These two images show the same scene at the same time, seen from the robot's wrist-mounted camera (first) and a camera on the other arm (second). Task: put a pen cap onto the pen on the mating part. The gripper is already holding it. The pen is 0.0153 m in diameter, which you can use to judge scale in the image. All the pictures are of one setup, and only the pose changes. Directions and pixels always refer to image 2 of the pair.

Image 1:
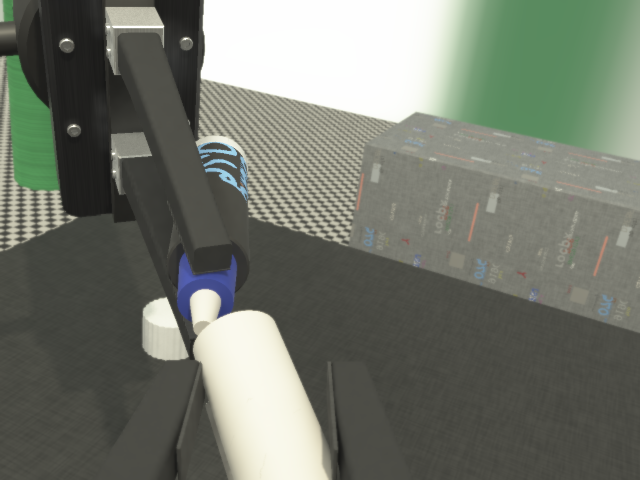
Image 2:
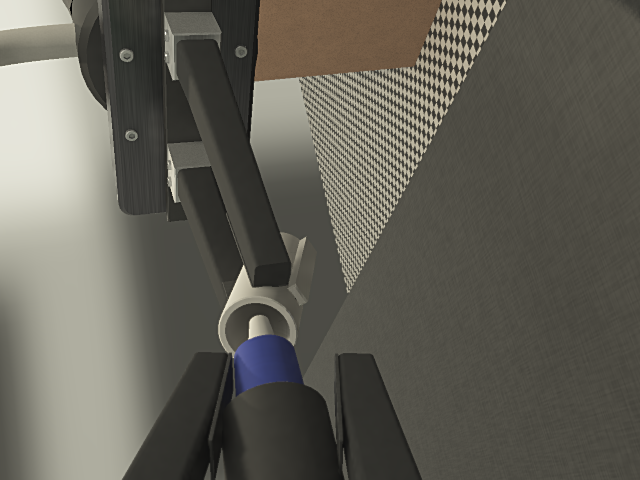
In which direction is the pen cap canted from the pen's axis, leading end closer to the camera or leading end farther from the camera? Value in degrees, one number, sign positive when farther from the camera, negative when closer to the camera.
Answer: -19
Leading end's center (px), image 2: (257, 332)
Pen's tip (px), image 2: (259, 322)
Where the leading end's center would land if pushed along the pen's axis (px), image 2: (259, 344)
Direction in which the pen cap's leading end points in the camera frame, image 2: [-0.07, 0.34, -0.94]
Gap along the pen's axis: 3.8 mm

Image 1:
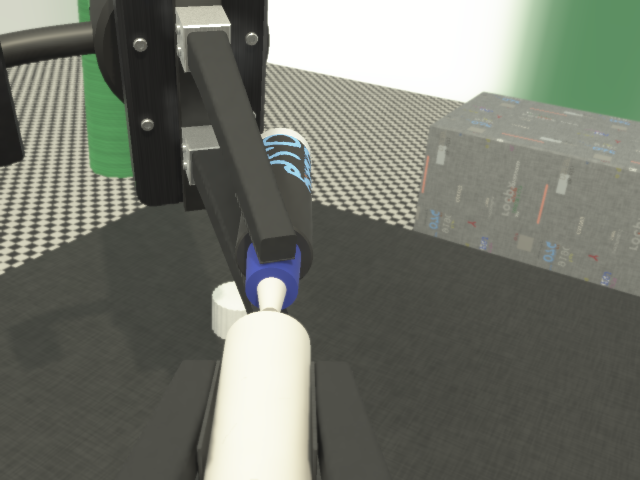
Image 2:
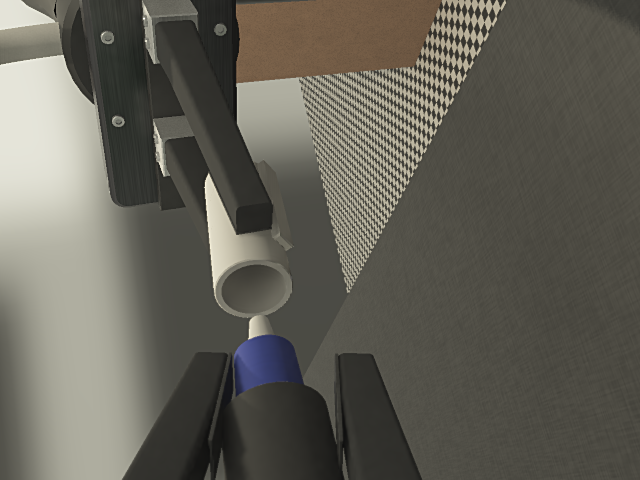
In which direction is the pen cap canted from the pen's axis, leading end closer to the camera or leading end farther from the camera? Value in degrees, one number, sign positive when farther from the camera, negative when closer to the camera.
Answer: 0
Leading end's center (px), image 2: (254, 289)
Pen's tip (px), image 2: (259, 322)
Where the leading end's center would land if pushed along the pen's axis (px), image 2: (259, 322)
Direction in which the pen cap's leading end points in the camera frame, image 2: [0.17, 0.61, -0.78]
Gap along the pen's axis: 11.6 mm

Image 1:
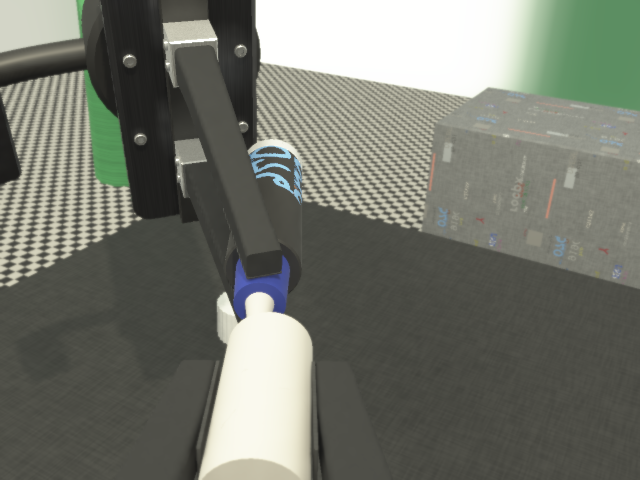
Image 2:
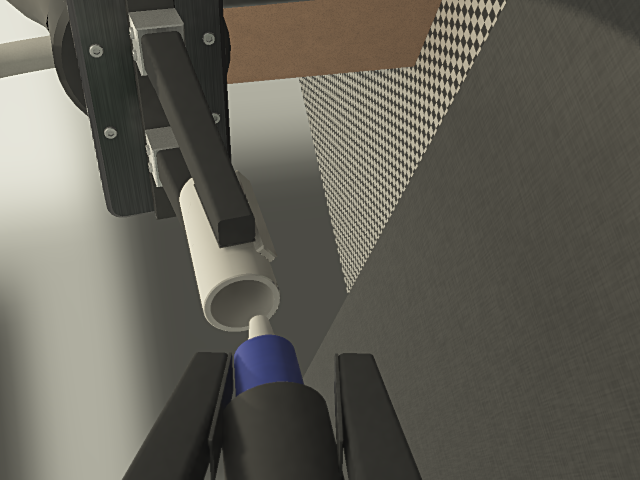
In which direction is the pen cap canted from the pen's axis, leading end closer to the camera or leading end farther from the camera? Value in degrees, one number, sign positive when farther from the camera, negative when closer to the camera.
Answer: 2
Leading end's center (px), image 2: (242, 304)
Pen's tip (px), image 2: (259, 322)
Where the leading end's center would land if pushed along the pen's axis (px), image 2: (246, 334)
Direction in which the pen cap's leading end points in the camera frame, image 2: [0.27, 0.61, -0.74]
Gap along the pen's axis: 10.7 mm

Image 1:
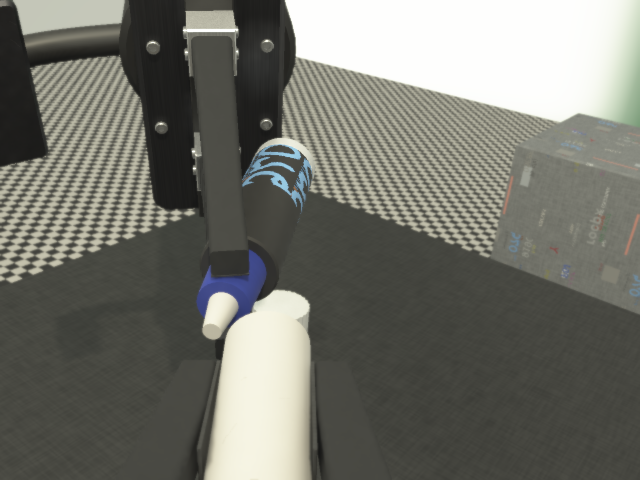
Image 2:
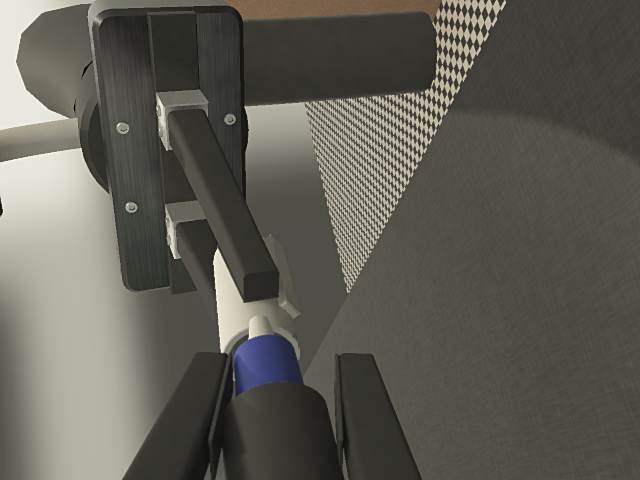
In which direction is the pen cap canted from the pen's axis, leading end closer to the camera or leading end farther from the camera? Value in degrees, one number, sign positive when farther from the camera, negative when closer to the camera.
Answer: -9
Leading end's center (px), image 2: (261, 357)
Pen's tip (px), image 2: (259, 322)
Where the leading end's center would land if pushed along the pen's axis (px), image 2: (262, 361)
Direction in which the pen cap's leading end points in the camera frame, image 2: [0.17, 0.48, -0.86]
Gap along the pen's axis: 1.6 mm

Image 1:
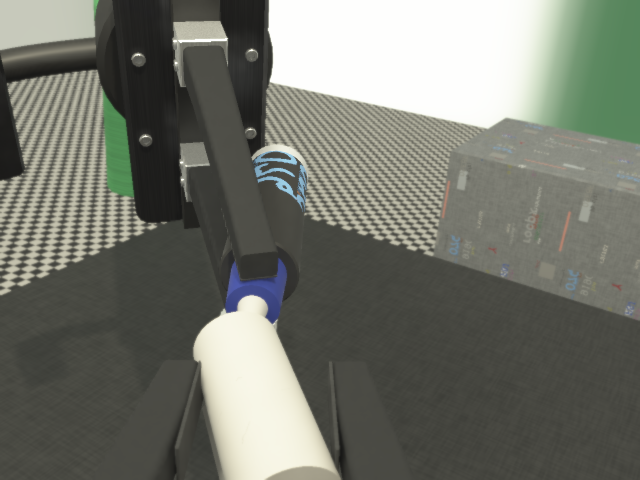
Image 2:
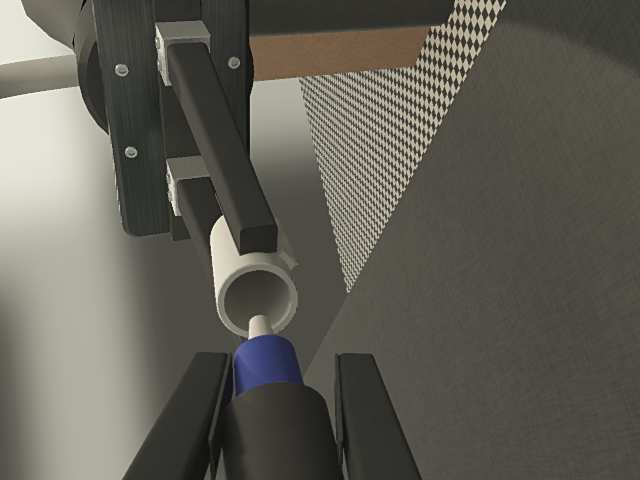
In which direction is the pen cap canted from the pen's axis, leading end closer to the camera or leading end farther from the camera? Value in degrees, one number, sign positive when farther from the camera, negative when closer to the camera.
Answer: -19
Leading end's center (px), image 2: (258, 301)
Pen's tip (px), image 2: (259, 322)
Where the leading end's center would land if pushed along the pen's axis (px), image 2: (260, 315)
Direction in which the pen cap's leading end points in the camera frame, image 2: [0.17, 0.32, -0.93]
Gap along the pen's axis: 4.6 mm

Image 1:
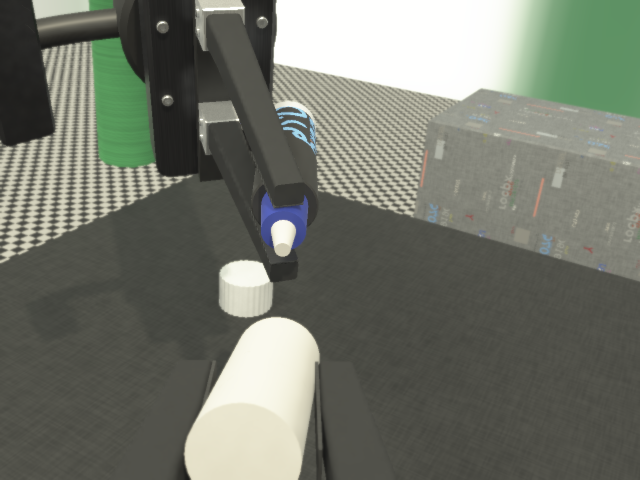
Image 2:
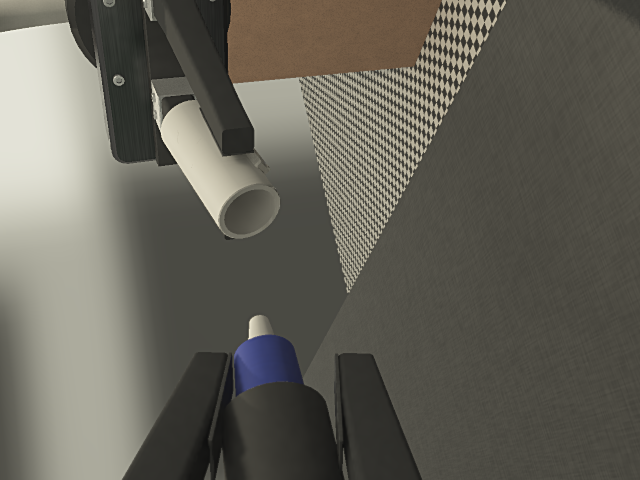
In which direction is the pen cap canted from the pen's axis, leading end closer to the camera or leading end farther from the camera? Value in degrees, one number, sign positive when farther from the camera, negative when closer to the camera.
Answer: 8
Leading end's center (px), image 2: (250, 212)
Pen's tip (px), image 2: (259, 322)
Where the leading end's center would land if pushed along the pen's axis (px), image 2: (269, 321)
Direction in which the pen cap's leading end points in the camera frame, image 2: [0.48, 0.62, -0.62]
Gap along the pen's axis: 45.1 mm
